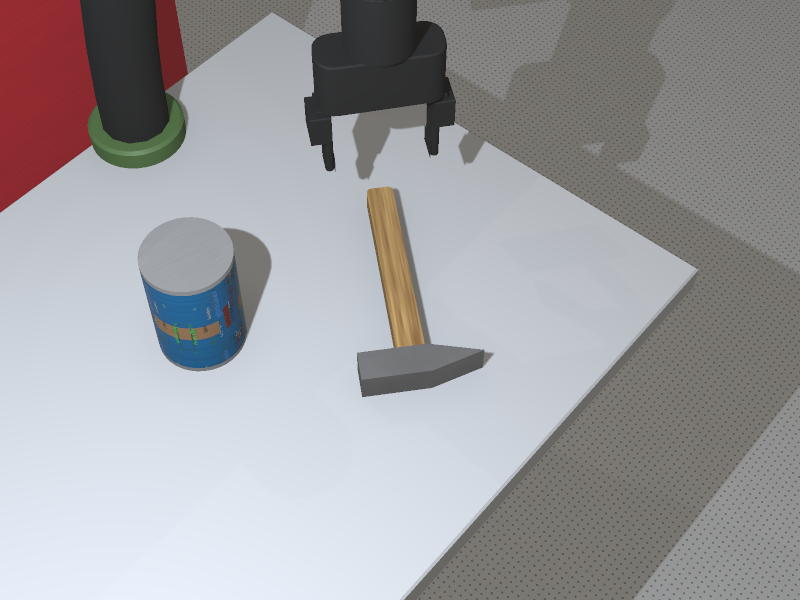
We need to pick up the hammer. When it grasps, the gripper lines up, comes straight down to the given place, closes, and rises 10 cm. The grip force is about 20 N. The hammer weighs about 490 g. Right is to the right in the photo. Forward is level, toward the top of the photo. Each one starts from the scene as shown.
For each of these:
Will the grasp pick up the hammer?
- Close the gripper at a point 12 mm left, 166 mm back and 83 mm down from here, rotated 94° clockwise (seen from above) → Yes.
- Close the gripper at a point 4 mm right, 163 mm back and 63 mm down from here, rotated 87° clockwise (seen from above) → No.
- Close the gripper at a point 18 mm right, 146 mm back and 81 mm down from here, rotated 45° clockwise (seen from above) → No.
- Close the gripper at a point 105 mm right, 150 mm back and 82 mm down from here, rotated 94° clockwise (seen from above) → No.
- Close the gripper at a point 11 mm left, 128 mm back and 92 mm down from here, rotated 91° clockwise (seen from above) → No.
